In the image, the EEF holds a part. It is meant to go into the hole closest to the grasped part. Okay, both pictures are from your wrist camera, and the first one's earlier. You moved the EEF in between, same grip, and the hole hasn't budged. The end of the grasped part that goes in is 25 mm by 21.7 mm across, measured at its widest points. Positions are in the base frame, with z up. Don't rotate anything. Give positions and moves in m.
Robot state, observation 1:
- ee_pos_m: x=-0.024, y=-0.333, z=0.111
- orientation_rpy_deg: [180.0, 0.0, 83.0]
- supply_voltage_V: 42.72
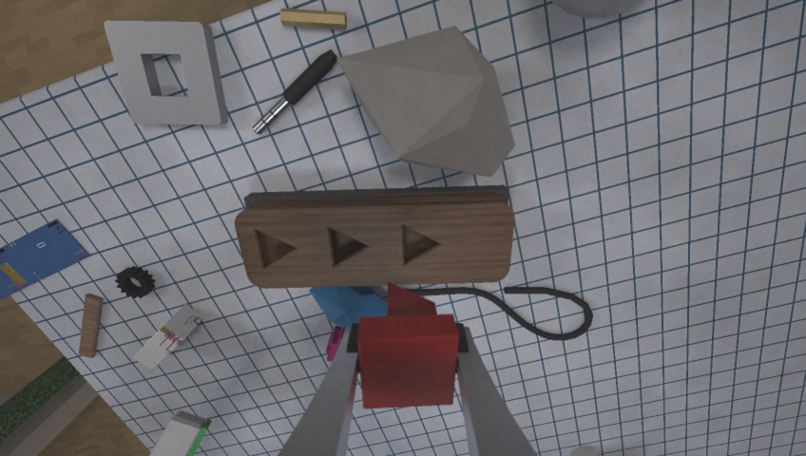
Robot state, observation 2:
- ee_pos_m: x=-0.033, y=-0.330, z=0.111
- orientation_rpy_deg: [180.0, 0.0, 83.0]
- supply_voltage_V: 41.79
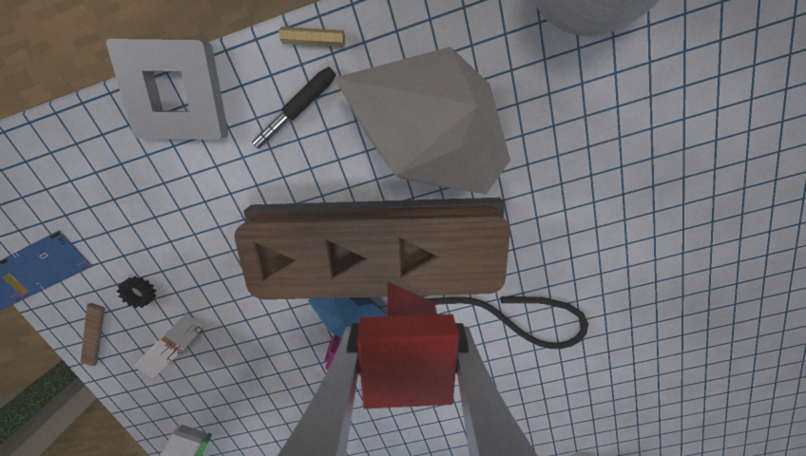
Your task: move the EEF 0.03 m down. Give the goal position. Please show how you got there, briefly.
Now at x=-0.033, y=-0.330, z=0.111
Move by x=0.000, y=0.000, z=-0.030
x: -0.033 + 0.000 = -0.033
y: -0.330 + 0.000 = -0.330
z: 0.111 - 0.030 = 0.081
Answer: x=-0.033, y=-0.330, z=0.081
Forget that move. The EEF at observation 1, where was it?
x=-0.024, y=-0.333, z=0.111
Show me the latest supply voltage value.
41.79 V
